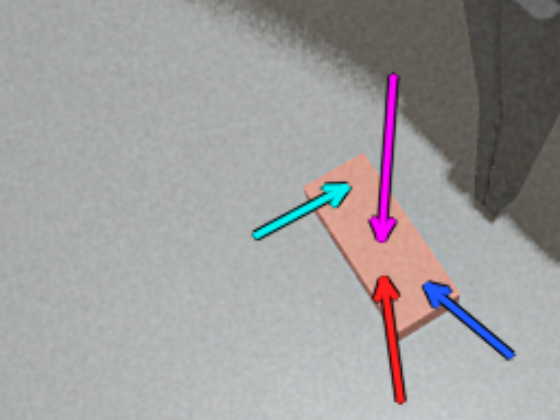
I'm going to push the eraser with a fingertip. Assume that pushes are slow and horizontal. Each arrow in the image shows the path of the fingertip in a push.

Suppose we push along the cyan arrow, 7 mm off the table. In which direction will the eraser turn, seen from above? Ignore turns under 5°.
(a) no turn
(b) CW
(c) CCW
b
